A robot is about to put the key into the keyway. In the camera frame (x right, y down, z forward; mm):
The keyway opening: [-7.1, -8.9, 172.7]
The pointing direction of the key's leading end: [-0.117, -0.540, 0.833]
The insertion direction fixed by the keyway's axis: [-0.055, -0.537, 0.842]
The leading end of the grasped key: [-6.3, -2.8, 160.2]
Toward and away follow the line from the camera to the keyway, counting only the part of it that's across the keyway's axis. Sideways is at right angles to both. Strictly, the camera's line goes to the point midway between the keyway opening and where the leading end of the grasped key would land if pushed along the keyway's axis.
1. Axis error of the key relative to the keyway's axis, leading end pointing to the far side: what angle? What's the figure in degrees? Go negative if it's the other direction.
0
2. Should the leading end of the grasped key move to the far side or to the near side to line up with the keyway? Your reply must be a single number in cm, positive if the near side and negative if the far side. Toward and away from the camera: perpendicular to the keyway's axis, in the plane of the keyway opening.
-0.15
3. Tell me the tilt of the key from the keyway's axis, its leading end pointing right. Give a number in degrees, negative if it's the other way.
-4
